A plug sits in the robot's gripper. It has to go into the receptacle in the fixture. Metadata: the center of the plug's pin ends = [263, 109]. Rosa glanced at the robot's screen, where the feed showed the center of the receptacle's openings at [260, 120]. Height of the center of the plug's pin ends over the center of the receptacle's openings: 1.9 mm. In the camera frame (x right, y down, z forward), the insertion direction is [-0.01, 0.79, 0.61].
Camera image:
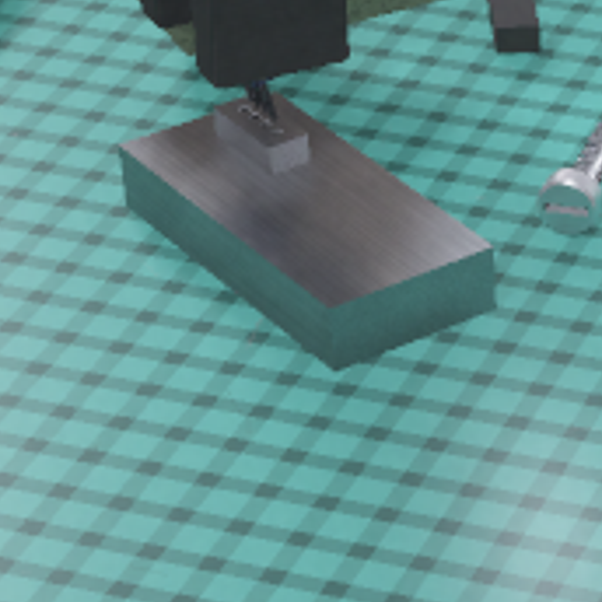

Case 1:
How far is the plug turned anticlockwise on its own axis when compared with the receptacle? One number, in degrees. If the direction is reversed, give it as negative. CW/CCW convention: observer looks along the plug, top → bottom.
-8

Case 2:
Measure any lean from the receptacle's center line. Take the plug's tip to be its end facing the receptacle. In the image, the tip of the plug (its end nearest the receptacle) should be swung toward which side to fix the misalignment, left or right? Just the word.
left

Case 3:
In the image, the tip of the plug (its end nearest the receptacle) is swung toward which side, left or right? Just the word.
right

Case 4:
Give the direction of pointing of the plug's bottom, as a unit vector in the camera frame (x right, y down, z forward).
[0.20, 0.78, 0.59]

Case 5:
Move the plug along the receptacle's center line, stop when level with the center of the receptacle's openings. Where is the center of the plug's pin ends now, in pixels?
[264, 118]
